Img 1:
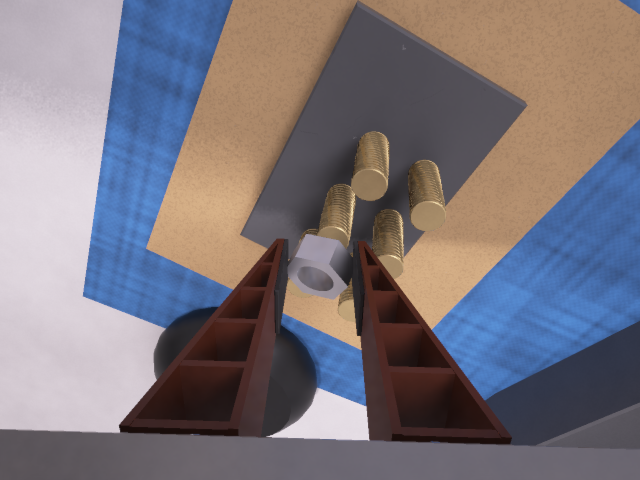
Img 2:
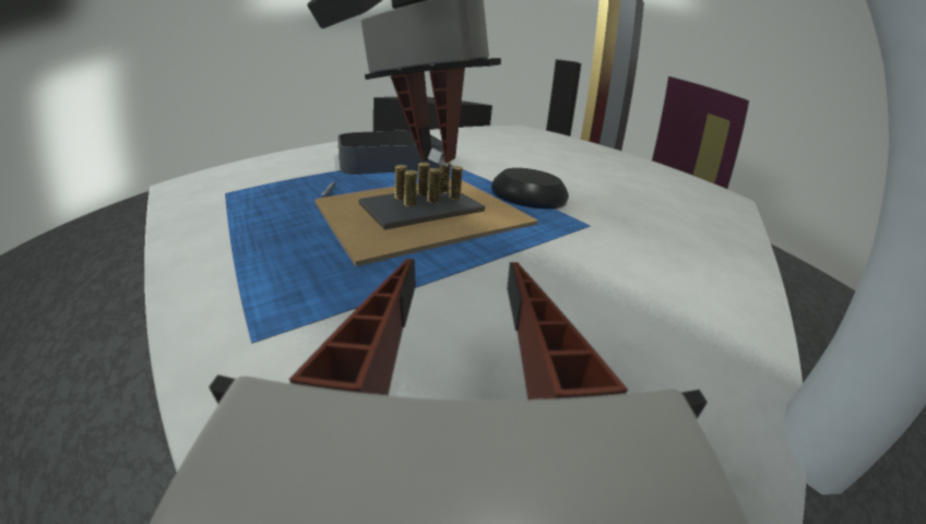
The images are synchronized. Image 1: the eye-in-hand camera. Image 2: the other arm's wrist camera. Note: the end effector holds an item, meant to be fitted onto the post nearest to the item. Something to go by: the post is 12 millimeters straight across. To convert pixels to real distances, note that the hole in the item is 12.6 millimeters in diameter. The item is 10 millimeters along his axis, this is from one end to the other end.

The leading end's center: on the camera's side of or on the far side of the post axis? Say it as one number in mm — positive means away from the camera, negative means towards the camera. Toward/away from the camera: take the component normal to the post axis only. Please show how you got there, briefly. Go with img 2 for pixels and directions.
Img 2: leading end at (437, 161), post at (435, 169)
Img 1: leading end at (325, 255), post at (332, 240)
Let g be the gap along the axis, d the offset away from img 2's camera, and s the offset to the right in img 2
s ≈ 1.9 mm
In img 2 it looks 7.3 mm out along the axis: 0.97 g + 0.26 d = 7.3
In img 1 it looks -1.3 mm across the axis (right is positive): 0.66 d - 0.75 s = -1.3
Solving: g = 7.5 mm, d = 0.2 mm
So: 0.2

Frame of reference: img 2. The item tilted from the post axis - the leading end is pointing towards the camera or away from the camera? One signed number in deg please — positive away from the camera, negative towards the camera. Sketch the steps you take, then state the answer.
If it were straight, the item would be seen about 76° from end-on
It's seen about 83° from end-on
Its back end leans 83 - 76 = 7° away from the camera, so its leading end points towards the camera
So: -7

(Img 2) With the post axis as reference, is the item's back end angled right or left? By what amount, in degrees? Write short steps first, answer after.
Leading end at (437, 161)
10 mm back along its center line: (441, 152)
If it were straight, that would be at (438, 151)
The difference has a component of 3.4 px right
At about 1.08 px/mm, that's 3.4 / 1.08 = 3.1 mm
Its back end leans asin(3.1 / 10) = 18° that way, so its leading end points left
So: right, 18°
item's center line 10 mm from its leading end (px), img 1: (315, 278)
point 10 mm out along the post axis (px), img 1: (328, 257)
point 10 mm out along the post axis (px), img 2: (435, 159)
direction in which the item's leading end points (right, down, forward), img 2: [-0.38, 0.86, 0.35]
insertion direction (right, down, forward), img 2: [-0.08, 0.86, 0.50]
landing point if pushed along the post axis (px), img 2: (437, 169)
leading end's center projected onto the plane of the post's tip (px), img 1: (328, 242)
